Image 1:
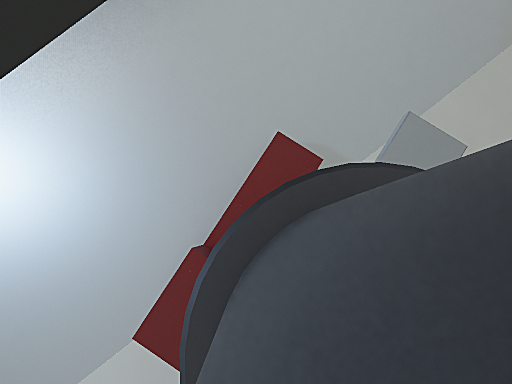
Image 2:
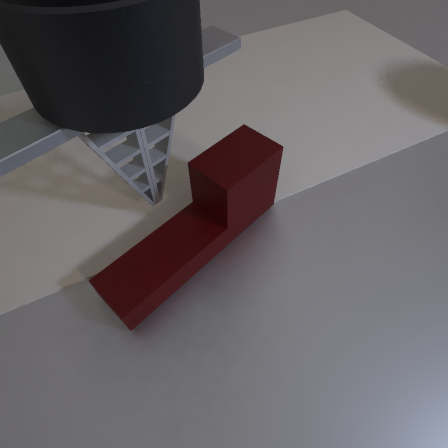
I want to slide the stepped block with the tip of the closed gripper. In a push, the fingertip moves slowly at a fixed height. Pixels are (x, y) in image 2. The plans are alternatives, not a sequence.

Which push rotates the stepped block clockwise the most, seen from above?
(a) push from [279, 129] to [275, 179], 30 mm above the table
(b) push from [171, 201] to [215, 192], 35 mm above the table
(a)

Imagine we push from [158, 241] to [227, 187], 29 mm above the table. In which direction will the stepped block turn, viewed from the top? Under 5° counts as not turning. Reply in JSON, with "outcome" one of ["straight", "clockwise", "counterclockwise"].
{"outcome": "straight"}

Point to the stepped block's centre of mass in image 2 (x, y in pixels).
[210, 212]

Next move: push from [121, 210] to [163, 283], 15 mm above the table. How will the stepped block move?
It slides, and turns counterclockwise by about 25° (seen from above).

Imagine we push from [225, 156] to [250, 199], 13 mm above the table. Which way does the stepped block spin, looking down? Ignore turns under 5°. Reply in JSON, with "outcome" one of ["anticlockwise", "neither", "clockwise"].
{"outcome": "clockwise"}

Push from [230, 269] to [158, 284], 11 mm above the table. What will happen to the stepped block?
It slides, and turns clockwise by about 10° (seen from above).

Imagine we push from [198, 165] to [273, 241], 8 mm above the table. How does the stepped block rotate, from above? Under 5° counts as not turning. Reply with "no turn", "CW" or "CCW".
CW

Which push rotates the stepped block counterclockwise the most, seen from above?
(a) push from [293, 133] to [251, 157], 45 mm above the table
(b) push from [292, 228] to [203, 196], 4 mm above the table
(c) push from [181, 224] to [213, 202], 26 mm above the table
(b)

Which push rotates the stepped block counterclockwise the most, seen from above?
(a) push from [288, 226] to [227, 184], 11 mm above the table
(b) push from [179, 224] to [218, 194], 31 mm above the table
(a)
